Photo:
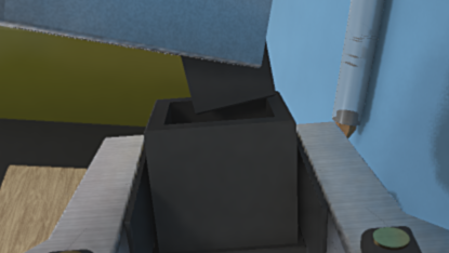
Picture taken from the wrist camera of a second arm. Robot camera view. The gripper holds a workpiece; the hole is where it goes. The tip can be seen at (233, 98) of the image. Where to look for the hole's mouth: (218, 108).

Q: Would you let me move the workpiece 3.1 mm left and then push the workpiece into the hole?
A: Not yet. Swing the workpiece's back end 9° right, pivoting on its tip. Roll it 3° clockwise, as seen from its back end. Then make that move, and slide it straight in.
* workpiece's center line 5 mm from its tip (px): (227, 74)
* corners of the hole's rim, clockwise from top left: (169, 102), (265, 95), (275, 116), (163, 124)
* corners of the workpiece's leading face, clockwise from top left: (196, 101), (265, 84), (273, 96), (198, 114)
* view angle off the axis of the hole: 75°
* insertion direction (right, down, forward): [0.07, 0.92, 0.39]
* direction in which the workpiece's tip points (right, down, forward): [0.22, 0.90, 0.38]
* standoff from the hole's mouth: 1.4 mm
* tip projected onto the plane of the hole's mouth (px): (233, 105)
